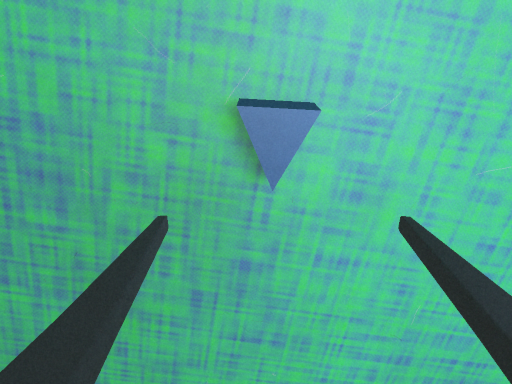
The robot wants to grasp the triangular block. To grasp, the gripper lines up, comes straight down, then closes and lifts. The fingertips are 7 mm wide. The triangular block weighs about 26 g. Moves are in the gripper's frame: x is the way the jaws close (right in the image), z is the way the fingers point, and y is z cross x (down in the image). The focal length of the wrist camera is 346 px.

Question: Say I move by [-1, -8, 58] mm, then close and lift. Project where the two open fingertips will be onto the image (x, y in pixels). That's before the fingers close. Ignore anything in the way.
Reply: [190, 159] and [360, 159]

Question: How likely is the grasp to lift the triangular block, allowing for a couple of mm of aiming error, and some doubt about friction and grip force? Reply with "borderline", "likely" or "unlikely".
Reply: unlikely

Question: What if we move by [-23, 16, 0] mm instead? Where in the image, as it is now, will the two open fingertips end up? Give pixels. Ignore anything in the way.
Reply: [118, 254] and [339, 255]

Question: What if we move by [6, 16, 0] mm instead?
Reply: [185, 254] and [406, 255]

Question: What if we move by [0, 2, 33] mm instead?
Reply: [184, 193] and [373, 193]
